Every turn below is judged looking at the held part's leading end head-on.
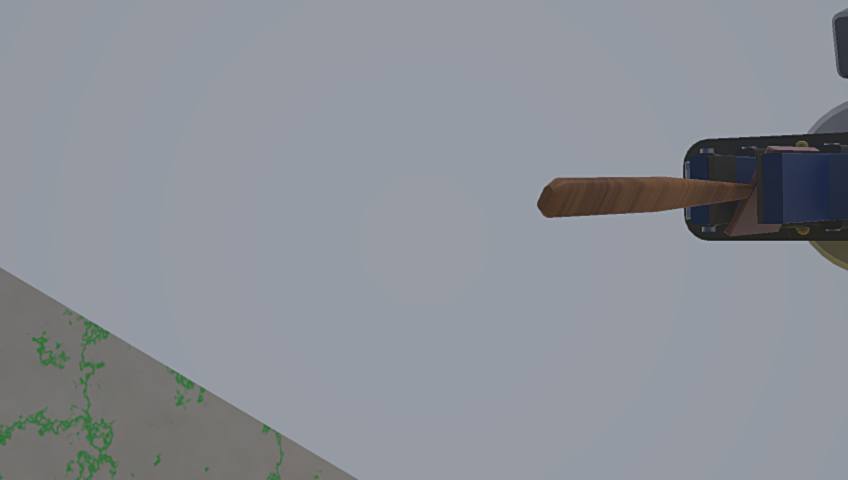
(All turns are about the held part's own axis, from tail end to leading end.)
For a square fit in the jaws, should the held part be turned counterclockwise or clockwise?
counterclockwise
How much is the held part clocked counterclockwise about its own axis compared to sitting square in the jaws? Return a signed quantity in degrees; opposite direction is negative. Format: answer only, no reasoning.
-30
